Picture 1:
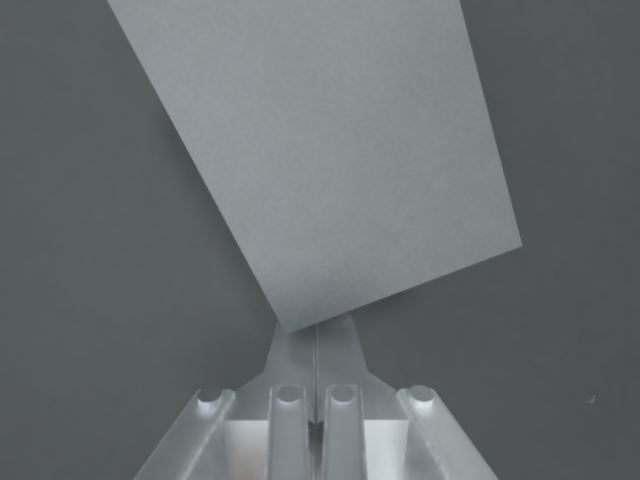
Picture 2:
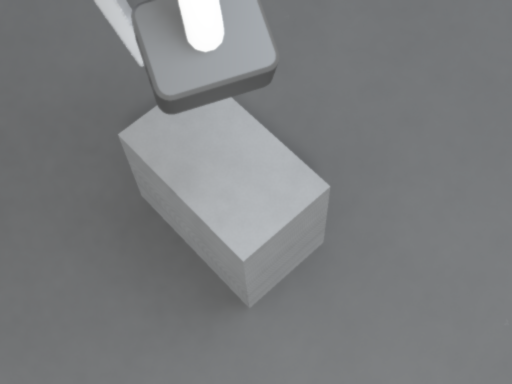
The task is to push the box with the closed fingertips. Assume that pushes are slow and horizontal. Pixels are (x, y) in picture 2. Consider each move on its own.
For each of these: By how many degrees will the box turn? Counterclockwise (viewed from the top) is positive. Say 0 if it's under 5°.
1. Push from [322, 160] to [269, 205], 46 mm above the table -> -28
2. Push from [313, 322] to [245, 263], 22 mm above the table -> -22
